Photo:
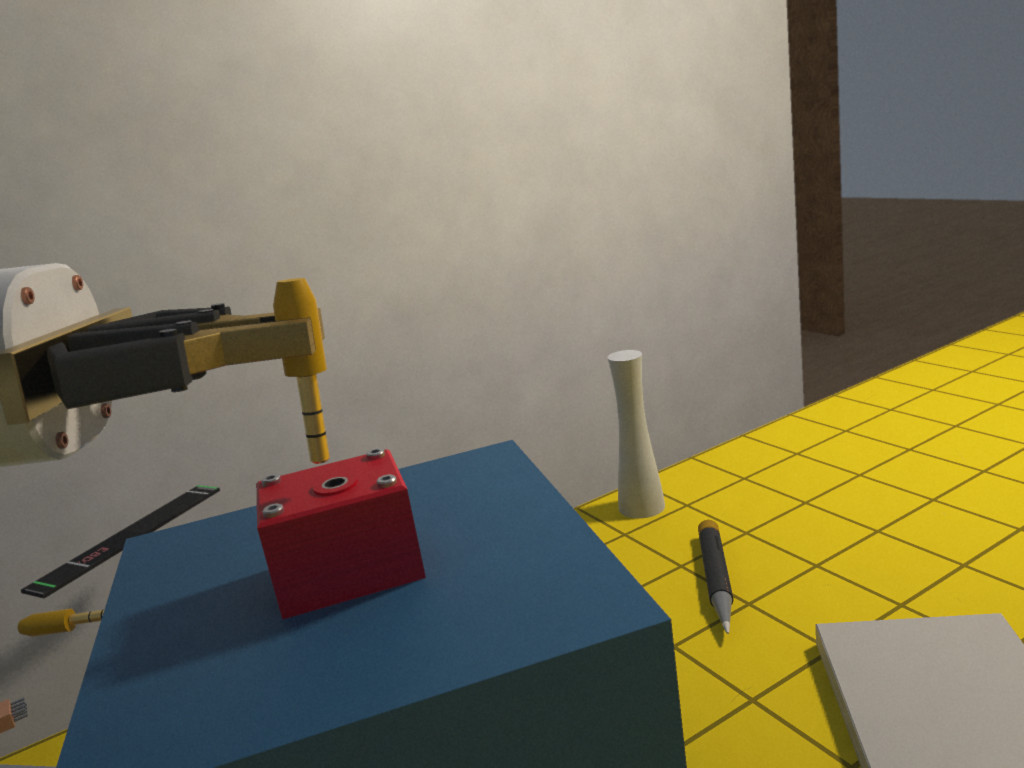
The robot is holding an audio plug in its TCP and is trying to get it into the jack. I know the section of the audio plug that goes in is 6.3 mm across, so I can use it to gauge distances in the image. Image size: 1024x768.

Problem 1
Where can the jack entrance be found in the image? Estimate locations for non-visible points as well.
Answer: (334,482)

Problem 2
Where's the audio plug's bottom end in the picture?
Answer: (320,461)

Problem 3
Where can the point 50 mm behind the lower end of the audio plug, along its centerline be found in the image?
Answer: (295,309)

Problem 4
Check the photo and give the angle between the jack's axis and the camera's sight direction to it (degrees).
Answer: 67.4°

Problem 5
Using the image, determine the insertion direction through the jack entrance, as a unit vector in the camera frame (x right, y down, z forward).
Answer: [0.15, 0.94, 0.32]

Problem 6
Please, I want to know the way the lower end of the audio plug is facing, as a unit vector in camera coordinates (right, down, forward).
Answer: [0.10, 0.97, 0.23]

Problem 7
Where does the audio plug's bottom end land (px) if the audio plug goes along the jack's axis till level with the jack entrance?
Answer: (326,484)

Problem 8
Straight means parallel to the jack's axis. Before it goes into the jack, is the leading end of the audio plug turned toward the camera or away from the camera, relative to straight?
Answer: toward

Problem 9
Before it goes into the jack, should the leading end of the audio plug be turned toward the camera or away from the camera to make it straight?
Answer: away

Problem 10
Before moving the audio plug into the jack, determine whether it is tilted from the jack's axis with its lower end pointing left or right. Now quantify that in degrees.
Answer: Left, 4.1°

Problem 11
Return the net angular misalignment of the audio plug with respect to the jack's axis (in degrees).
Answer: 5.8°
